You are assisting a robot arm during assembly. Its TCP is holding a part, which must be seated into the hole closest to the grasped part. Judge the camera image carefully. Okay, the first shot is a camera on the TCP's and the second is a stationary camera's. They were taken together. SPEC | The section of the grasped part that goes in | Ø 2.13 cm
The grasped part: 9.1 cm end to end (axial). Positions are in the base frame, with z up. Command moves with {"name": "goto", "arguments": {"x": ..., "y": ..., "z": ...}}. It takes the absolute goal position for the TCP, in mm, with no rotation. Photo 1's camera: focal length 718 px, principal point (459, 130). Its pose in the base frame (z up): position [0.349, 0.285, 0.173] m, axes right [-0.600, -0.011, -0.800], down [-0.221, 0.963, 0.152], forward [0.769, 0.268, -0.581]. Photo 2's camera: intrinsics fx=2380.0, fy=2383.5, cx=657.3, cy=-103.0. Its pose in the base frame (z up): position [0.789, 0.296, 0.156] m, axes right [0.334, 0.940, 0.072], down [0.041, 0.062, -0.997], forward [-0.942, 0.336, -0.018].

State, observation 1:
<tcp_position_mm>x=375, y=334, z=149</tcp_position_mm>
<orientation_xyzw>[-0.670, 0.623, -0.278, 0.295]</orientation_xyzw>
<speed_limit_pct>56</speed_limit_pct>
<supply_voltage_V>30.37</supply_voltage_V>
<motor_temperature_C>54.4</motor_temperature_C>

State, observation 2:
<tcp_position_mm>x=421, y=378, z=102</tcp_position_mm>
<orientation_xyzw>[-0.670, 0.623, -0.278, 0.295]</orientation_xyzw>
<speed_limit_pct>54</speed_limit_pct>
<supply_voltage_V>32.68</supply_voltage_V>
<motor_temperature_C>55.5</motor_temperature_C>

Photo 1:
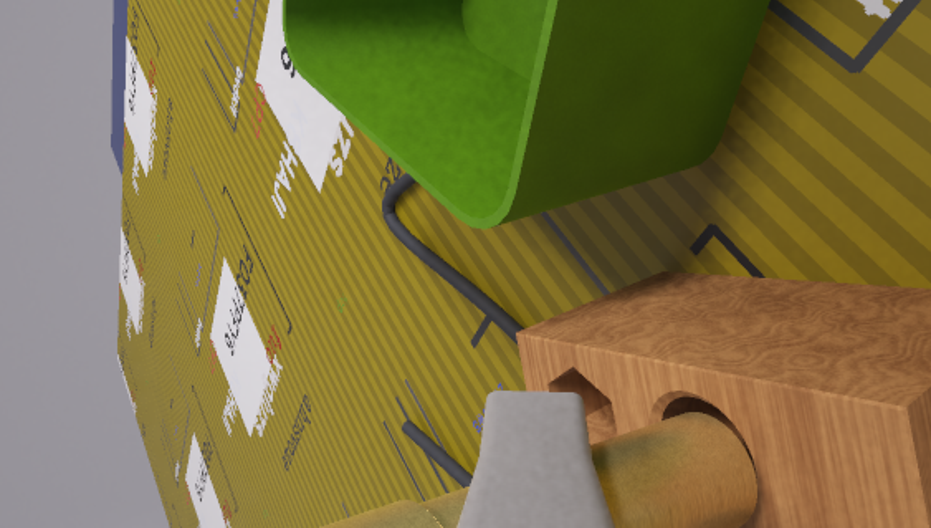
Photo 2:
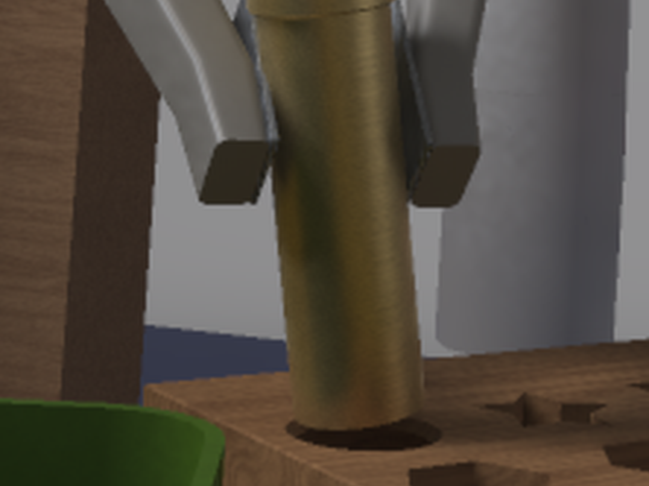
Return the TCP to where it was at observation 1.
{"name": "goto", "arguments": {"x": 375, "y": 334, "z": 149}}
